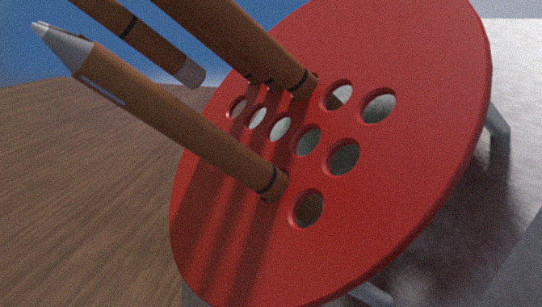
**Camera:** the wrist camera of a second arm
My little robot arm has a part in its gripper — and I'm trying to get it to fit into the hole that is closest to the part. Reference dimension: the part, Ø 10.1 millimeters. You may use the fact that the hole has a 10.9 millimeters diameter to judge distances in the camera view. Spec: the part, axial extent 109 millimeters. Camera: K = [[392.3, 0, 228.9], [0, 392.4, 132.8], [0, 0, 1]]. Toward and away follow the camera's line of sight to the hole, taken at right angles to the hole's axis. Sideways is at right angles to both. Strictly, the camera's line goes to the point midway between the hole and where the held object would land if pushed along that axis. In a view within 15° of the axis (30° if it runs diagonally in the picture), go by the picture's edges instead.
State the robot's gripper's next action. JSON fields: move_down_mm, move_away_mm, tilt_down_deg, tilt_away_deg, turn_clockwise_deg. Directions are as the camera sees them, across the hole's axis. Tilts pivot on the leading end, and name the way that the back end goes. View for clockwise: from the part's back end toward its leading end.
{"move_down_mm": -0.4, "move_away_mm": 0.1, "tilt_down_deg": 0, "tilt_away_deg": 0, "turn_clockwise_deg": 0}

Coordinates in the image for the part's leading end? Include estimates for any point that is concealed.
(199, 80)

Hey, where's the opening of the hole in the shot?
(236, 107)

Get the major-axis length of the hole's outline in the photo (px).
25

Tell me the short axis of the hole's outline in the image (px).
11

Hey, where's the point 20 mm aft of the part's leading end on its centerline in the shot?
(159, 51)

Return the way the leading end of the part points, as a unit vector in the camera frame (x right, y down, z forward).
[0.72, 0.50, 0.48]

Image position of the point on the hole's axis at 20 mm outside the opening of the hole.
(201, 80)

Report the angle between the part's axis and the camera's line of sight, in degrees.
69

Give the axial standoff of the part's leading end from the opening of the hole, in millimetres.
20.6

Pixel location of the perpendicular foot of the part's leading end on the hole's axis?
(200, 80)

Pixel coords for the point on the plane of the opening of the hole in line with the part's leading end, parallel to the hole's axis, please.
(235, 108)

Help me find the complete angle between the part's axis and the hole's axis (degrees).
0
